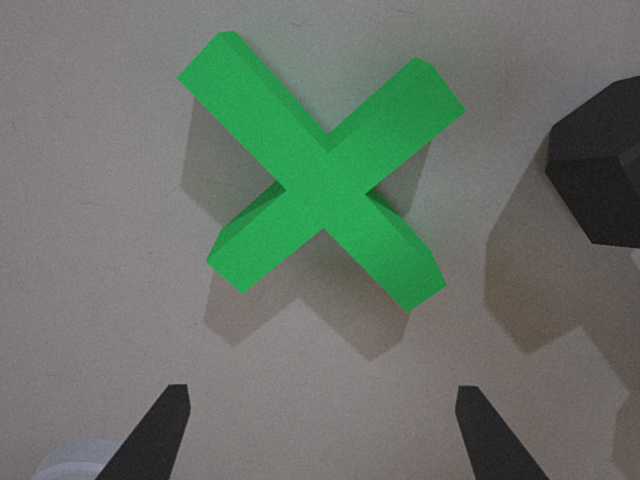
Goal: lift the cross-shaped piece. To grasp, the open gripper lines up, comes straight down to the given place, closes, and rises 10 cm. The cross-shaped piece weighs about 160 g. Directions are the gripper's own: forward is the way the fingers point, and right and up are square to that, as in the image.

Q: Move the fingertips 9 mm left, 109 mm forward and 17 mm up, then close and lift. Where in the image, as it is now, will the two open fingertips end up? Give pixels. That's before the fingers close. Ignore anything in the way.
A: (231, 177) and (374, 177)

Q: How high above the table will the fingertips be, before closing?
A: 20 mm

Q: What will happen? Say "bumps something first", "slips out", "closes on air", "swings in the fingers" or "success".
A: bumps something first
